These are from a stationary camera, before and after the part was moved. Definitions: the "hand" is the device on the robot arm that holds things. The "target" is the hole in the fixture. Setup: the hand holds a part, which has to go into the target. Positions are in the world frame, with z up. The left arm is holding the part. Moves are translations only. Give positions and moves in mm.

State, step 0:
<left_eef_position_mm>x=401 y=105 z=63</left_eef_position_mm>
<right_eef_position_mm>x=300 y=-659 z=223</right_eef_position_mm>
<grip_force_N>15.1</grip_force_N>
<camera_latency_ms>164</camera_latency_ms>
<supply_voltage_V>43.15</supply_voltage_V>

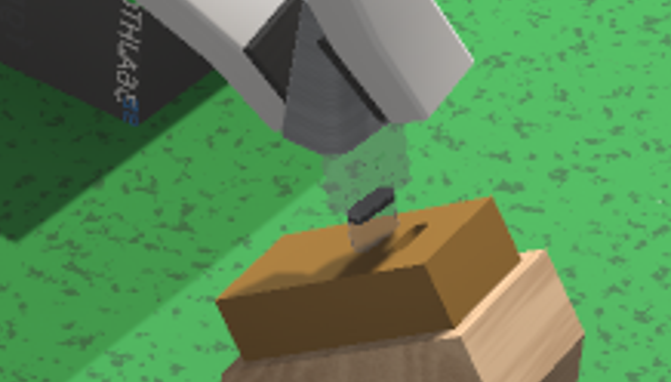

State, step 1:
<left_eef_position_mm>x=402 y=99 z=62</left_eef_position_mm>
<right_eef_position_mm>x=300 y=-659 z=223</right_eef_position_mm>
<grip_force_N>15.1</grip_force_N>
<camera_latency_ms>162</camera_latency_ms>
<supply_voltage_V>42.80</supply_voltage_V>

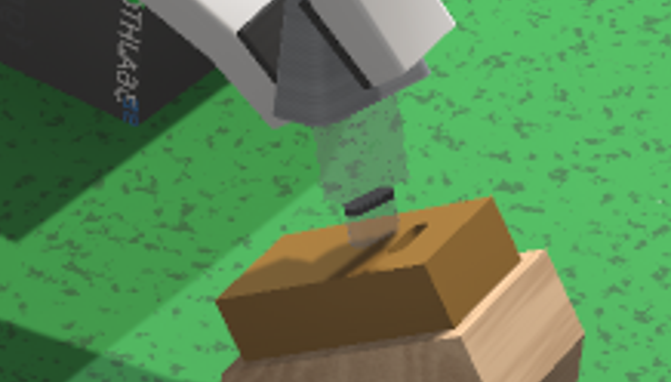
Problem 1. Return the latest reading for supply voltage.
42.80 V
